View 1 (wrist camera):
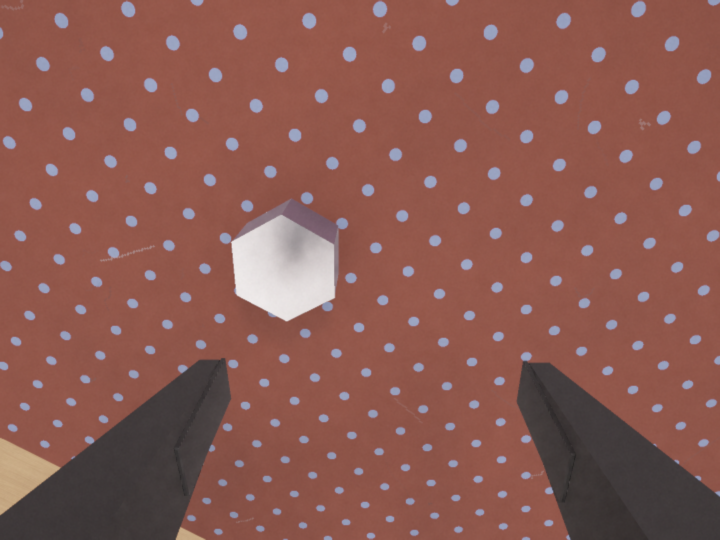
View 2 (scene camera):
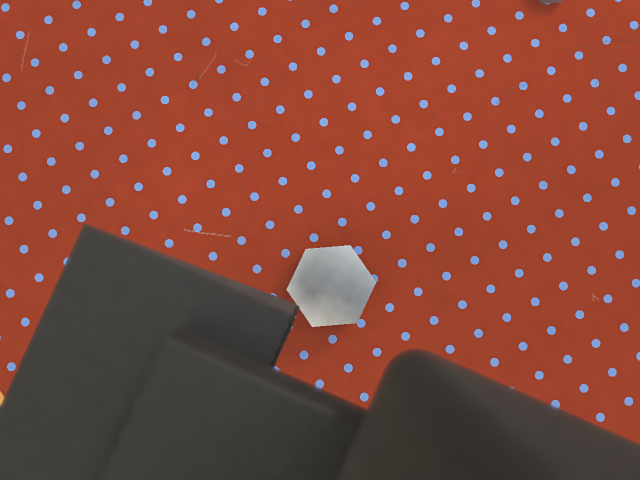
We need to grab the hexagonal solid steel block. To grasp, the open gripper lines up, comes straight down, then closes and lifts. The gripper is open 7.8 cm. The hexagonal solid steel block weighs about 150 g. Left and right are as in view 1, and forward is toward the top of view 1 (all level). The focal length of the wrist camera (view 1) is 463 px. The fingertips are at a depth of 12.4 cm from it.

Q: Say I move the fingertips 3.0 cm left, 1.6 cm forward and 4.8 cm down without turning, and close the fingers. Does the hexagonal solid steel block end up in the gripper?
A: Yes.

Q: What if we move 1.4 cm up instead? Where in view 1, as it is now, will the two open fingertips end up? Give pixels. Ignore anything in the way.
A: [212, 413] and [535, 417]

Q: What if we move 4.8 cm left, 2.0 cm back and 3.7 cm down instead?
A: [132, 359] and [346, 361]

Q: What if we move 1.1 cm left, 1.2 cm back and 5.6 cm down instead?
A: [246, 315] and [445, 316]

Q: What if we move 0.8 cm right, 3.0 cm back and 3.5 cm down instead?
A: [288, 388] and [504, 390]

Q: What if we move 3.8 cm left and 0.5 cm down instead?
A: [99, 365] and [374, 367]
